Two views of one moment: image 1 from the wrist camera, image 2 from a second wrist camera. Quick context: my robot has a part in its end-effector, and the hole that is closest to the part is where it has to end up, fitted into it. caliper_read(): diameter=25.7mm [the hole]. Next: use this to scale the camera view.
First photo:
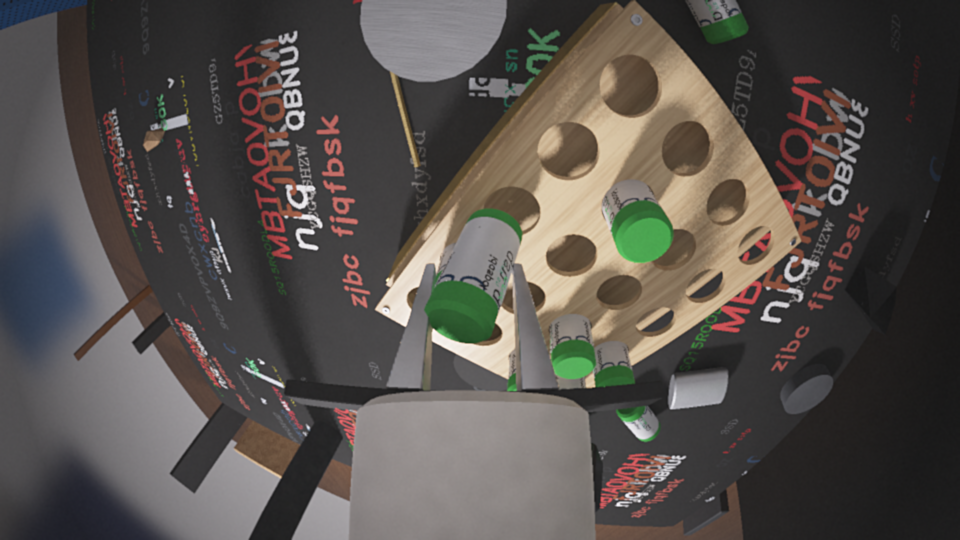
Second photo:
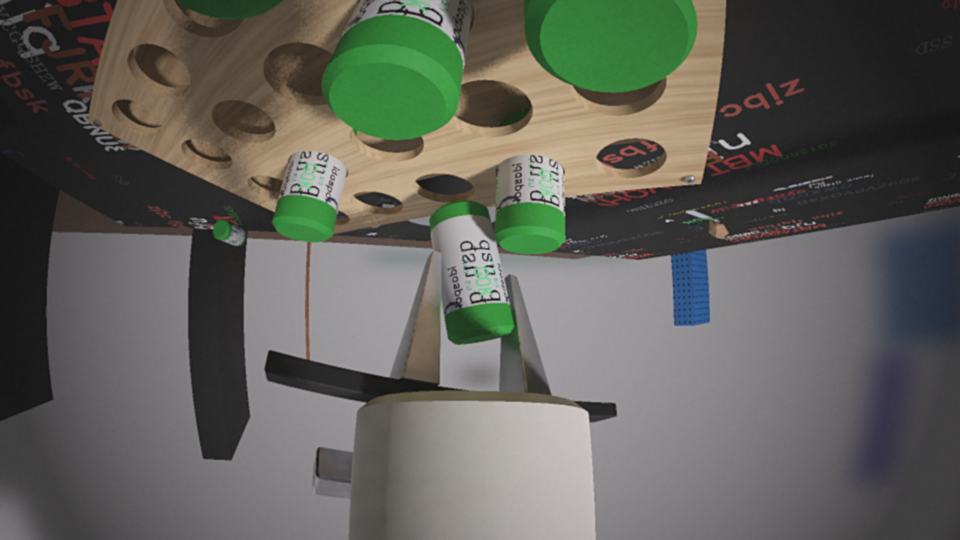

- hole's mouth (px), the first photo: (512, 212)
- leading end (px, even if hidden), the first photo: (495, 228)
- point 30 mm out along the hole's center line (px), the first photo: (509, 252)
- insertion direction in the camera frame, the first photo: [0.10, -0.63, 0.77]
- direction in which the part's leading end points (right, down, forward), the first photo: [0.29, -0.72, 0.63]
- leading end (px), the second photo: (458, 213)
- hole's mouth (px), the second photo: (443, 189)
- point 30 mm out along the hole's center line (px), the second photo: (436, 258)
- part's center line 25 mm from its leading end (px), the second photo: (469, 271)
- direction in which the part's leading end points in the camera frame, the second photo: [-0.19, -0.93, 0.30]
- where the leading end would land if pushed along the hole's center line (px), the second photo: (460, 190)
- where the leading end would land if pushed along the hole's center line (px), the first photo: (497, 216)
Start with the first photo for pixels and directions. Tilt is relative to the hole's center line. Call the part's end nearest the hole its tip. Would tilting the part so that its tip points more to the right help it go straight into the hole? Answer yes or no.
no
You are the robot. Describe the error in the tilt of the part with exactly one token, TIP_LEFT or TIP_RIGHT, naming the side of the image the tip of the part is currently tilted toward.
TIP_RIGHT
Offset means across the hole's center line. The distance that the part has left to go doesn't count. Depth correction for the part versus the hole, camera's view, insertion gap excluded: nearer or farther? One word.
nearer
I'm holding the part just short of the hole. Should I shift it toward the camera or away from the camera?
I should shift it toward the camera.
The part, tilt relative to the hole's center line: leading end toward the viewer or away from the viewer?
toward
